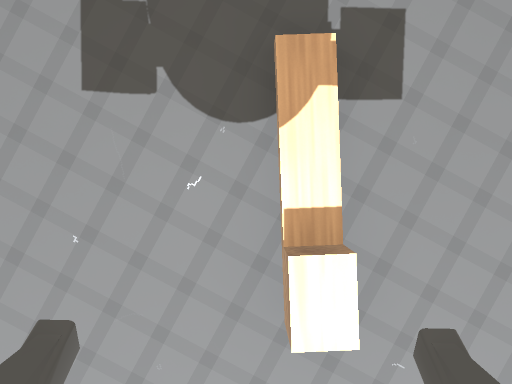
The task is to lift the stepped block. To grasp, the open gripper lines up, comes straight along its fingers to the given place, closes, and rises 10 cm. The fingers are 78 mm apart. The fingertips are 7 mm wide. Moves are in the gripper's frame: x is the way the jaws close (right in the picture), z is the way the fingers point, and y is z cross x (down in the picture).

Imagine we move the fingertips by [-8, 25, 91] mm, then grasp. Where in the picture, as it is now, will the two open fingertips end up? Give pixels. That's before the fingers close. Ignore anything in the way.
[140, 227] and [320, 231]

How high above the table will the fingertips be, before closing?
24 mm

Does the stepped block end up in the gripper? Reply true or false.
false

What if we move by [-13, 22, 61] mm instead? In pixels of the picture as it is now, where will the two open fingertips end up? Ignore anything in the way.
[109, 260] and [320, 265]
